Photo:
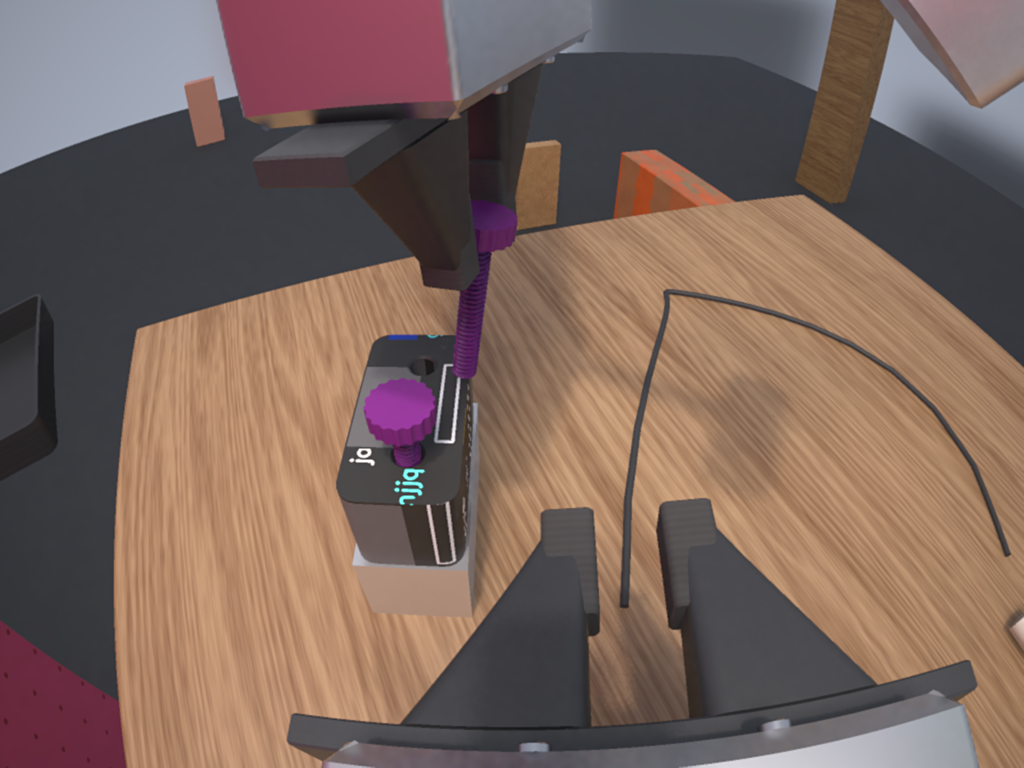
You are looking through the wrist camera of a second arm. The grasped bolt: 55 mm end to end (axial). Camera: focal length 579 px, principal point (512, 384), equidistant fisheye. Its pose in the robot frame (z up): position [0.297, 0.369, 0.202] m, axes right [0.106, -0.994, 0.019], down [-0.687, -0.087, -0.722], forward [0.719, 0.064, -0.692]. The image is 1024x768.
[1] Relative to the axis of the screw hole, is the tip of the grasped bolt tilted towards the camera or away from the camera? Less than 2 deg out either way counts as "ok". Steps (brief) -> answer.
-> Tip at (464, 371)
50 mm back along its center line: (480, 231)
If it were straight, that would be at (458, 233)
The difference has a component of 1.8 px away from the camera
At about 1.79 px/mm, that's 1.8 / 1.79 = 1.0 mm
Its back end leans asin(1.0 / 50) = 1° that way, so its tip points towards the camera
So: ok
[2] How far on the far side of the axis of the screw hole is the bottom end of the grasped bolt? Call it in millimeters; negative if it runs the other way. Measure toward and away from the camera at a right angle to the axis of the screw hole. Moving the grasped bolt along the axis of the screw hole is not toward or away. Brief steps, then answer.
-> Tip at (464, 371), screw hole at (422, 365)
Gap along the axis ≈ 3.2 mm
Pushed straight in, it lands at (464, 378)
Its miss has a component of 16.8 px towards the camera
Scale that way ≈ 2.05 px/mm
Offset = 16.8 / 2.05 = 8.2 mm
So: -8.2
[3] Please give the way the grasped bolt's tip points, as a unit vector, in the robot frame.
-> [-0.05, 0.11, -0.99]
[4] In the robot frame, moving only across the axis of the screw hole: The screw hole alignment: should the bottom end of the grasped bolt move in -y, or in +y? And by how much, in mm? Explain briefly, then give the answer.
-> Move right ≈ -13.5 mm, along [0.25, -0.97, 0.00]
Move away from the camera ≈ 8.2 mm, along [0.97, 0.25, 0.00]
y: -13.5 × -0.97 + 8.2 × 0.25 = 15.1 mm
So: 15.1 mm +y
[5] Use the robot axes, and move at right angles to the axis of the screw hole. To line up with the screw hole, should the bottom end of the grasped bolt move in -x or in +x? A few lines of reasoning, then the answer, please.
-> Move right ≈ -13.5 mm, along [0.25, -0.97, 0.00]
Move away from the camera ≈ 8.2 mm, along [0.97, 0.25, 0.00]
x: -13.5 × 0.25 + 8.2 × 0.97 = 4.6 mm
So: +x
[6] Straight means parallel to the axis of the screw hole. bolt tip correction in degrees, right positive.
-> 7
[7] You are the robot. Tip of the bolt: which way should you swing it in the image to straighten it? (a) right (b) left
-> a
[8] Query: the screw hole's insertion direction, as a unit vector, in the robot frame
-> [0.00, 0.00, -1.00]
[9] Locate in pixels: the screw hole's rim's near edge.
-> (423, 374)
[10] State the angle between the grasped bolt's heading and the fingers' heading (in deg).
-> 12
